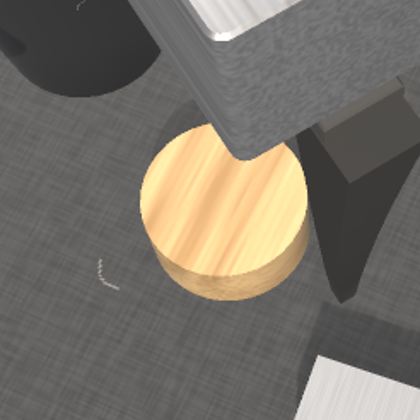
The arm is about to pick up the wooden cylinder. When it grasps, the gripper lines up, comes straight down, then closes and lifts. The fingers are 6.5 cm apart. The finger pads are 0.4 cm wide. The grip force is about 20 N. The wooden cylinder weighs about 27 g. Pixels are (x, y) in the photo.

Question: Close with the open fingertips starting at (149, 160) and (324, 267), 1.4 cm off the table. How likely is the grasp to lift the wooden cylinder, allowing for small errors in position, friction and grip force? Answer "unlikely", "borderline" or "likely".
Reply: likely
